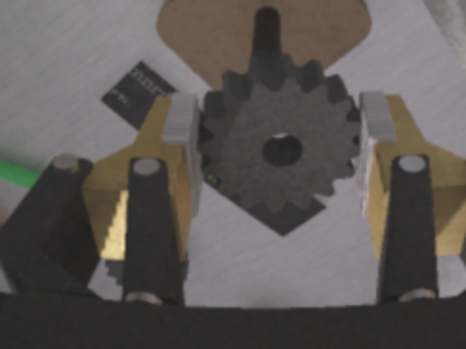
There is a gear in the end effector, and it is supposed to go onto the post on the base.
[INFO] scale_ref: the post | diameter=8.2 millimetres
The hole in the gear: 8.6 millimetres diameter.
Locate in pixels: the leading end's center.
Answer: (277, 121)
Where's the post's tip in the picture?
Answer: (266, 61)
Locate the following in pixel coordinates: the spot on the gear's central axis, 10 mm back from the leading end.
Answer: (282, 148)
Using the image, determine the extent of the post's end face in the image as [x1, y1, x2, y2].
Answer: [250, 48, 281, 75]
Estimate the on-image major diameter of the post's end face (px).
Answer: 31 px
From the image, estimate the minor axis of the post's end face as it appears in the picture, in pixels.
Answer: 27 px
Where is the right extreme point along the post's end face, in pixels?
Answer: (281, 61)
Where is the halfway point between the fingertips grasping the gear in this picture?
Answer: (279, 133)
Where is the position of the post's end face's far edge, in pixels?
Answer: (266, 75)
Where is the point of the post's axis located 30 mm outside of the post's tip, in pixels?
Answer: (264, 124)
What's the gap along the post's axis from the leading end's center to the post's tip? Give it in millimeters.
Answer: 30.0 mm
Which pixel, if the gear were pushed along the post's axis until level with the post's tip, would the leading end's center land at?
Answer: (277, 59)
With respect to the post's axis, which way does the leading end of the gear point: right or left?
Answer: left
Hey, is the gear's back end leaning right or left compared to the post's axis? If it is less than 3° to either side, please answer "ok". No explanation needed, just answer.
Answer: right
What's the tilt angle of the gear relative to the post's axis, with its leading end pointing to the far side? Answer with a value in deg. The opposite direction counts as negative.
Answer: 0.2
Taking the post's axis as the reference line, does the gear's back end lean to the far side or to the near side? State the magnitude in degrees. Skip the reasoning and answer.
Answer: near side, 0.2°
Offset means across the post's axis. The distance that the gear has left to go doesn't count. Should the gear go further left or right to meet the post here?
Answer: left
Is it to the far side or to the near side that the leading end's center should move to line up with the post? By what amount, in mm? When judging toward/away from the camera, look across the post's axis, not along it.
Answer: far side, 0.9 mm
